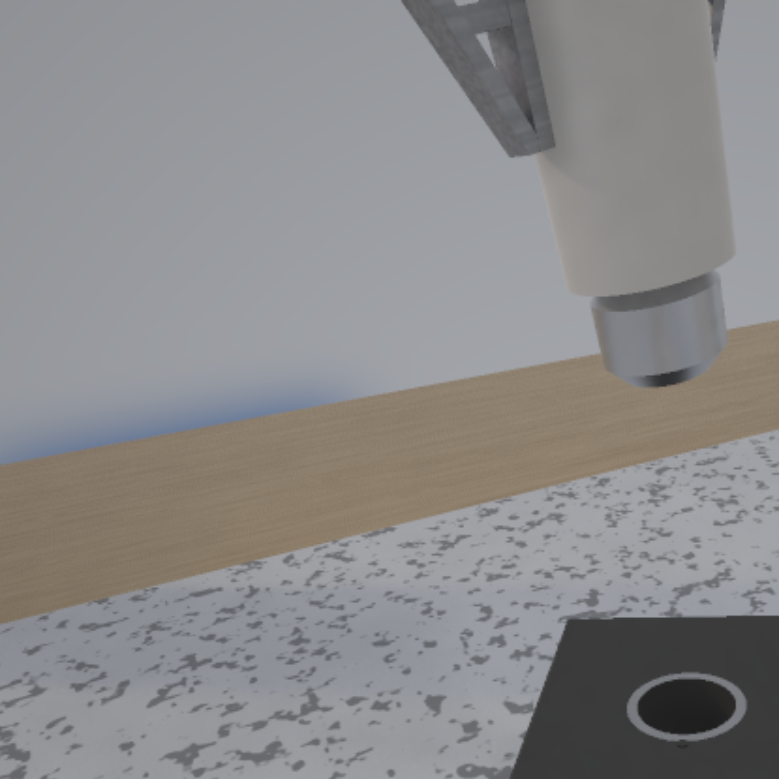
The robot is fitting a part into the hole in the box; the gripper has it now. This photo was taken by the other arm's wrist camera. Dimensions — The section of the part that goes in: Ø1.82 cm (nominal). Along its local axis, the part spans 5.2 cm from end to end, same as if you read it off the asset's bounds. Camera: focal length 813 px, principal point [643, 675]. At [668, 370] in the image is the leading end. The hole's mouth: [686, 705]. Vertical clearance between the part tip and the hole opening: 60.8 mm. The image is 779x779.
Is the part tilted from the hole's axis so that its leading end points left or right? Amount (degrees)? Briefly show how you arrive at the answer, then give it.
Leading end at [668, 370]
30 mm back along its center line: [625, 128]
If it were straight, that would be at [655, 122]
The difference has a component of 29.7 px left
At about 8.03 px/mm, that's 29.7 / 8.03 = 3.7 mm
Its rear end leans asin(3.7 / 30) = 7° that way, so its leading end points right
Answer: right, 7°
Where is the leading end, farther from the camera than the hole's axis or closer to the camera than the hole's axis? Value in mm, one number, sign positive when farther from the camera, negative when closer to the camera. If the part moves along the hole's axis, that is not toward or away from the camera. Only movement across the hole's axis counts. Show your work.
Leading end at [668, 370], hole at [686, 705]
Gap along the axis ≈ 60.8 mm
Pushed straight in, it lands at [686, 711]
Its miss has a component of 6.6 px closer to the camera
Scale that way ≈ 3.06 px/mm
Offset = 6.6 / 3.06 = 2.2 mm
Answer: -2.2
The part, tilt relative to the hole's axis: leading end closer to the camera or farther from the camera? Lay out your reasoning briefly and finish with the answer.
If it were straight, the part would be seen about 78° from end-on
It's seen about 72° from end-on
Its rear end leans 78 - 72 = 6° closer to the camera, so its leading end points farther from the camera
Answer: farther
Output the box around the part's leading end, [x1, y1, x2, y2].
[626, 353, 711, 387]
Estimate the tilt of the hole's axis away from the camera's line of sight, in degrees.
55°
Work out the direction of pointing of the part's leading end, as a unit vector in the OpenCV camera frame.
[0.20, 0.76, 0.62]
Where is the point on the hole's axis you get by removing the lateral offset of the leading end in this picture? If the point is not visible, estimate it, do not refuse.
[668, 367]
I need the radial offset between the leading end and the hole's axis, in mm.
2.2 mm
